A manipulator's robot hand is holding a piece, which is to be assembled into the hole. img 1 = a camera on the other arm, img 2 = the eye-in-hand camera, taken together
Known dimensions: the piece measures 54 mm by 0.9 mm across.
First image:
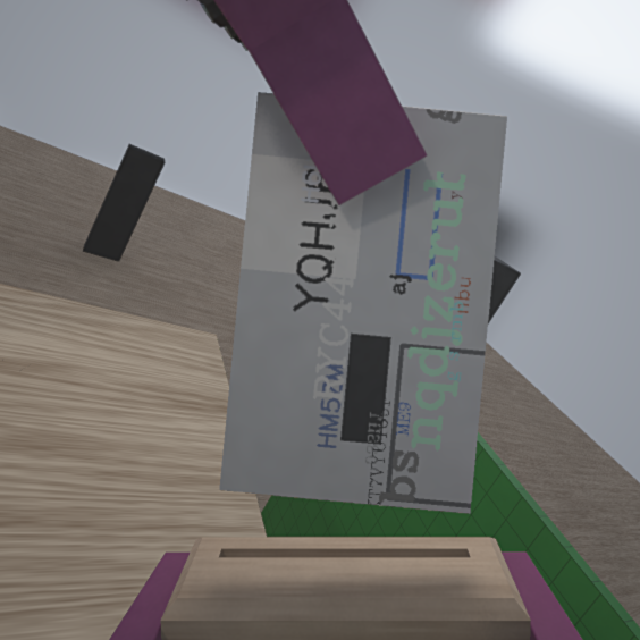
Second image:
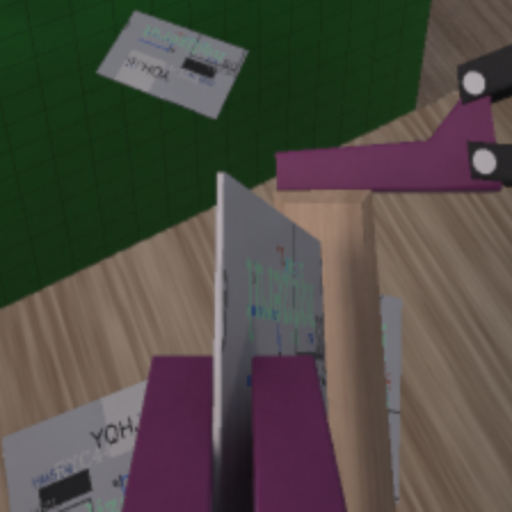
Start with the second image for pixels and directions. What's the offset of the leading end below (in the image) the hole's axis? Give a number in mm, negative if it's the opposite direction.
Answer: -0.1

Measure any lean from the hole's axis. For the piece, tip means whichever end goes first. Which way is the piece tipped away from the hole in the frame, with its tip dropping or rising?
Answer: dropping

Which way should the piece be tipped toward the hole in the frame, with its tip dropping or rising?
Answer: rising

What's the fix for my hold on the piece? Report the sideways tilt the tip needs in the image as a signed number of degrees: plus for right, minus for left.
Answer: -5.0°

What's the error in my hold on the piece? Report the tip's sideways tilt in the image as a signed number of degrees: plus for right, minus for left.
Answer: 5.0°

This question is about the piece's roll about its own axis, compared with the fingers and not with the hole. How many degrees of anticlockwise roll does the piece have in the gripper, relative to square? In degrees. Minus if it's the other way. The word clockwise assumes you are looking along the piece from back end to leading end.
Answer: -1.0
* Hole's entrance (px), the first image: [344, 552]
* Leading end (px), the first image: [344, 501]
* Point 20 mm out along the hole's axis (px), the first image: [344, 467]
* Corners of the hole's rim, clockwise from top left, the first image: [221, 548], [467, 548], [470, 557], [218, 557]
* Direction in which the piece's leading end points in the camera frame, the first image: [-0.10, 1.00, 0.00]
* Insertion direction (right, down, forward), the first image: [0.00, 1.00, 0.08]
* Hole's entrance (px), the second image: [315, 406]
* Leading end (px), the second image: [325, 419]
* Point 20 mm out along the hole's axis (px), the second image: [309, 426]
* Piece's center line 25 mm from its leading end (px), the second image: [304, 428]
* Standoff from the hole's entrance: 14.1 mm
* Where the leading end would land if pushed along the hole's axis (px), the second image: [328, 406]
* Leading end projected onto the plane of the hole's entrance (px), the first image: [344, 562]
